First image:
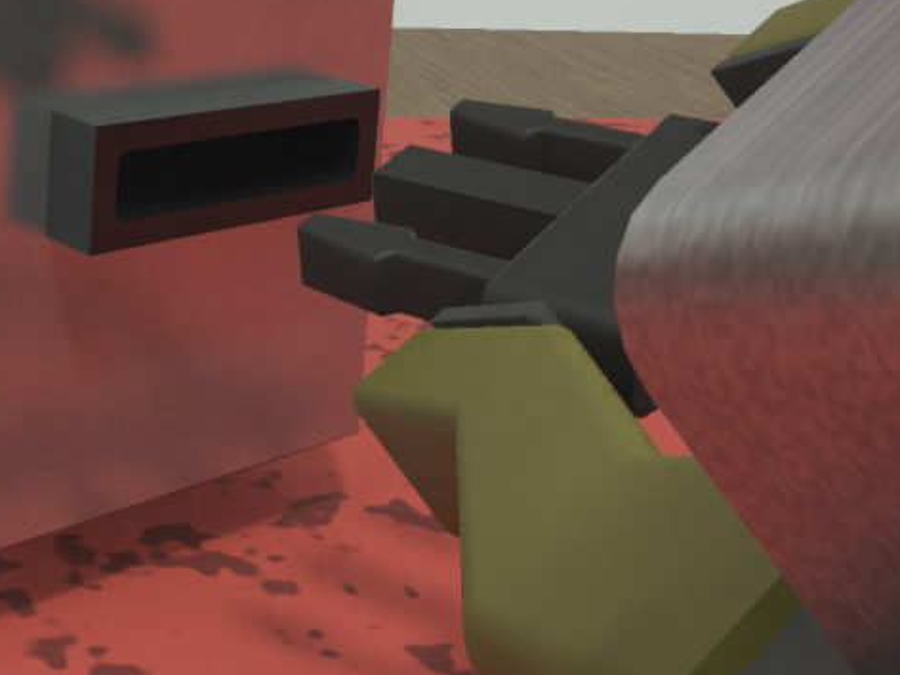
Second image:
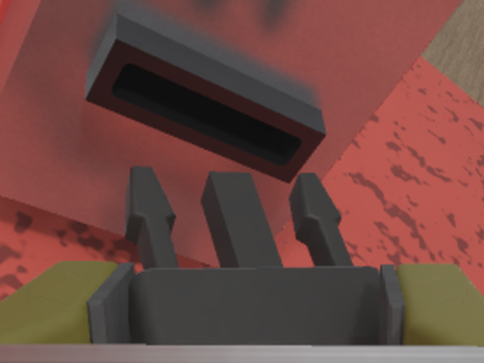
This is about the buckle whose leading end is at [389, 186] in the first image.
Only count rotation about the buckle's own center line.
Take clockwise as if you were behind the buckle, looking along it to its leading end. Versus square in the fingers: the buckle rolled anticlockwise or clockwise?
Clockwise
